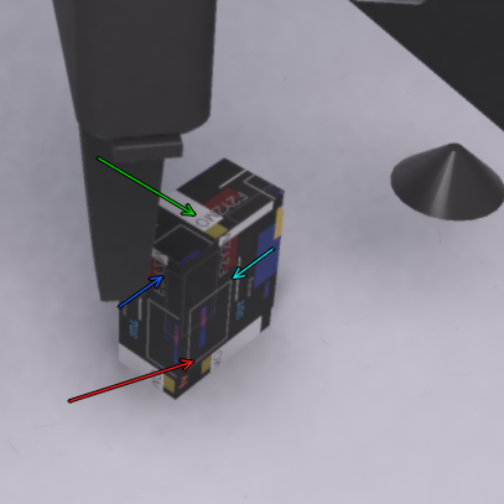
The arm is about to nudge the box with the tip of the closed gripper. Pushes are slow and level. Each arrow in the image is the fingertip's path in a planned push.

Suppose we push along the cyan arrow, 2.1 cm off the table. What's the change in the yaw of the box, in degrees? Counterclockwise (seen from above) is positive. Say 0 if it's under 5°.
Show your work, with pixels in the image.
The push goes from (272, 248) to (234, 277).
In the image, it goes mostly left.
The center of mass is at (199, 278). Projected to the push's height, it's at (198, 308).
The push's line passes through the center of mass.
Pushing left, through the center of mass, slides it with almost no turn.
Answer: 0
